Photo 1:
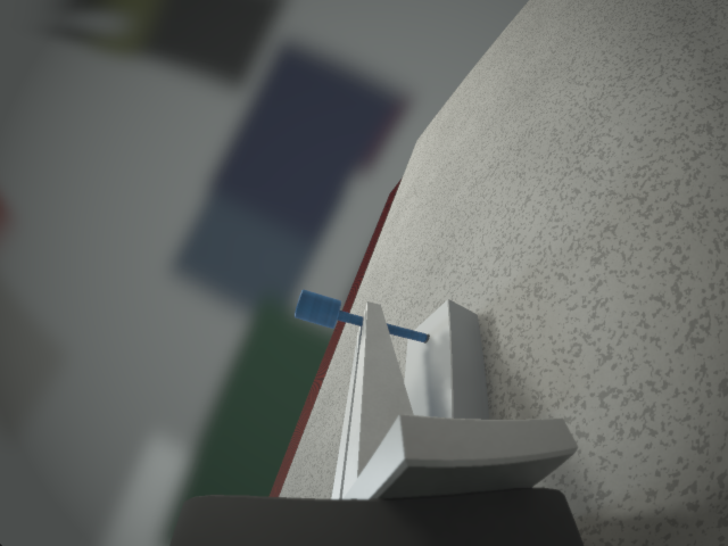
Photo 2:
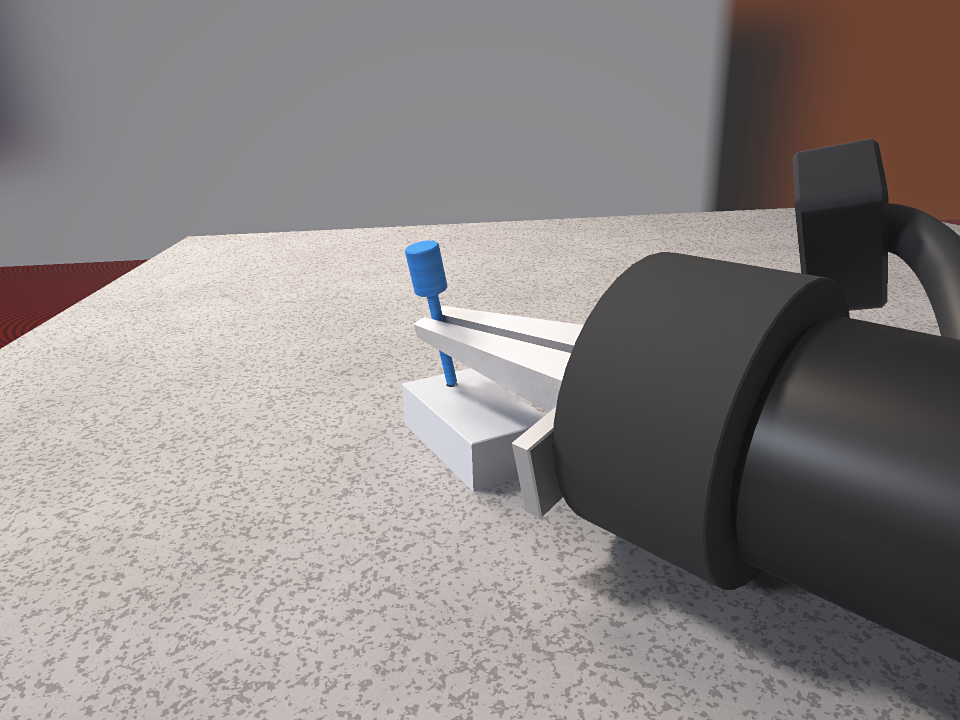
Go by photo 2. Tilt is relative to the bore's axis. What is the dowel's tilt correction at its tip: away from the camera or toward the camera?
The tip needs 7.4° toward the camera.

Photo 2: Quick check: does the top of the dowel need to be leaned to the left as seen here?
No.

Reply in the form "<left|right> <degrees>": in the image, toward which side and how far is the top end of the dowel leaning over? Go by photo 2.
left 8.5

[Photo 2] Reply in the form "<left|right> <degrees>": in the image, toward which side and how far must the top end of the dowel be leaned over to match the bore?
right 8.5
